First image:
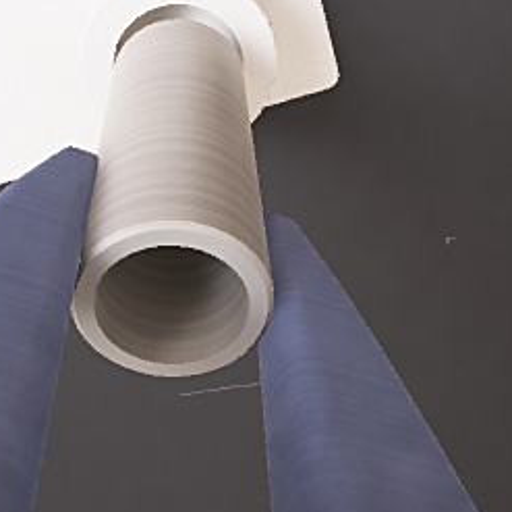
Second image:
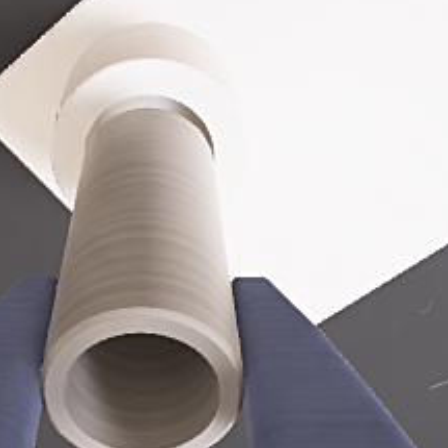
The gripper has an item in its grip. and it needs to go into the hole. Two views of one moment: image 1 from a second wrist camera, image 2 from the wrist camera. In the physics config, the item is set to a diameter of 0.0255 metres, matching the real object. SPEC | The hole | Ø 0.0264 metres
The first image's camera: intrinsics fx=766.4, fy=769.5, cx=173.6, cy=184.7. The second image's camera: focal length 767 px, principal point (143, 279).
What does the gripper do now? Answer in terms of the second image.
It's lined up and straight, so guide it straight in.
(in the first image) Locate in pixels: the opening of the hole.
(178, 67)
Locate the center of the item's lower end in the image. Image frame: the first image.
(178, 81)
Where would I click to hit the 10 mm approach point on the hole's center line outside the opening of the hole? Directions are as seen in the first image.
(177, 89)
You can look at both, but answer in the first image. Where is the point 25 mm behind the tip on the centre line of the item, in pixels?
(176, 146)
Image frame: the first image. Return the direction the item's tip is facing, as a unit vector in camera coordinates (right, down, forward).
[0.02, -0.54, 0.84]
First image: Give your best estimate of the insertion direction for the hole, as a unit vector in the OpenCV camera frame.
[0.02, -0.54, 0.84]
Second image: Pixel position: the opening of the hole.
(149, 158)
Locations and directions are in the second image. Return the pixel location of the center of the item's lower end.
(148, 170)
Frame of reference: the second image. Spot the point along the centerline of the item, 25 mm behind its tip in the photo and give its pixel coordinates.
(146, 234)
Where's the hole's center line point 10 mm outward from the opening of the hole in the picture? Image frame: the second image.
(148, 179)
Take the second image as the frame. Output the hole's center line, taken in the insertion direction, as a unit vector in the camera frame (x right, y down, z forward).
[0.02, -0.54, 0.84]
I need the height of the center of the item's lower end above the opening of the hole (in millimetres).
6
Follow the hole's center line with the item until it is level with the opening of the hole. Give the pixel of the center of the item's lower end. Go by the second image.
(148, 157)
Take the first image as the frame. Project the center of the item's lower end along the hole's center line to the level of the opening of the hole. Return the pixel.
(178, 68)
